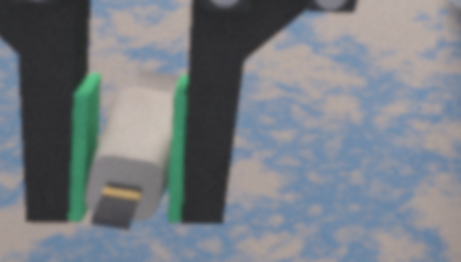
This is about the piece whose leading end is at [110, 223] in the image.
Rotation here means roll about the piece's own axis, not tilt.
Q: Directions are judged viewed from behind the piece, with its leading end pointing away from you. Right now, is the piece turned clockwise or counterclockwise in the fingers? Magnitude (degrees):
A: 9 degrees counterclockwise
